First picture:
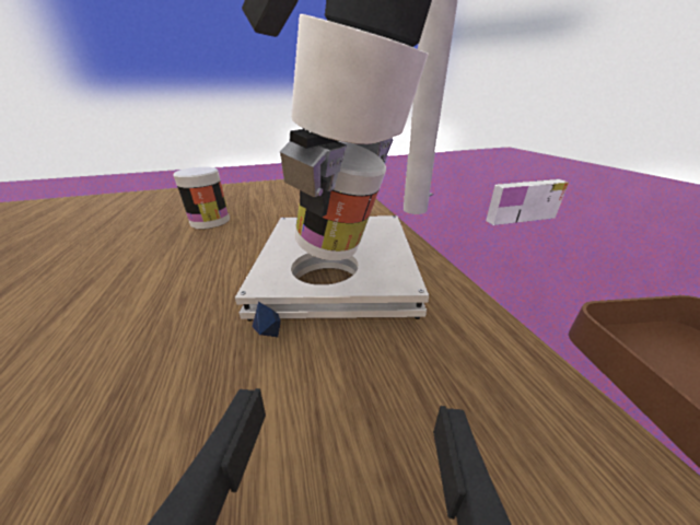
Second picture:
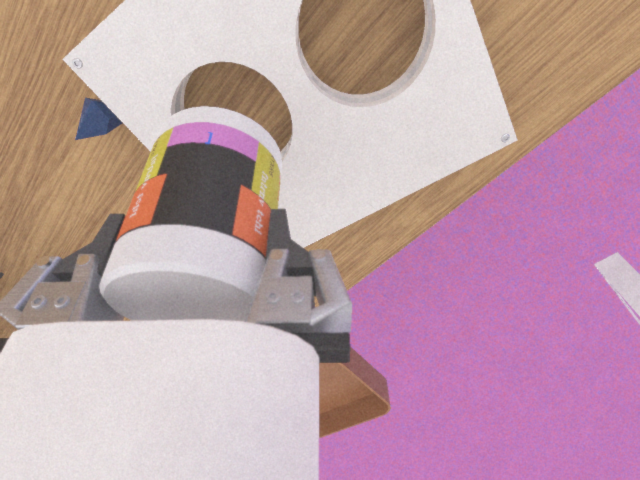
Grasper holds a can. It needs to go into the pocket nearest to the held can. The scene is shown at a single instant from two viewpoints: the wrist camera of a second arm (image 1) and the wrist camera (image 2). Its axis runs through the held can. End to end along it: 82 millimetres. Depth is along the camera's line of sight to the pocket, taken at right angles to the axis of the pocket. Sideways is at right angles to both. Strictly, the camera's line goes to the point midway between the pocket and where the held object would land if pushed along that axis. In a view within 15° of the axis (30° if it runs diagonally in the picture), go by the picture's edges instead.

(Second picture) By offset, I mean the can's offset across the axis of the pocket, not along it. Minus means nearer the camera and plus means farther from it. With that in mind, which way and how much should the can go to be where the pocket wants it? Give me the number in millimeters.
-3 mm
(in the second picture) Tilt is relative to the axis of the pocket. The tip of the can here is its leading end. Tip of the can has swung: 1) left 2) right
1
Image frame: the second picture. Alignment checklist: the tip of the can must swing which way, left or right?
right
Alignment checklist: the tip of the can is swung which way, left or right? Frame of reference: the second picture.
left
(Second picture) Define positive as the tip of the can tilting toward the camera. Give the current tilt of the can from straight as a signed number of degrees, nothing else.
15
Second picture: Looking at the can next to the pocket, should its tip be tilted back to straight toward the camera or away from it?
Its tip should be tilted back away from the camera.
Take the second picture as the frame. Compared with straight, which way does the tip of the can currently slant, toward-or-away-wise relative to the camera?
Toward the camera
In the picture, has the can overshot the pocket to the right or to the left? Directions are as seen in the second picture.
It has overshot to the right.
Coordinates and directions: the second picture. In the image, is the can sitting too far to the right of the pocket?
Yes
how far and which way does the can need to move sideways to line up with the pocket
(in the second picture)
2 mm left
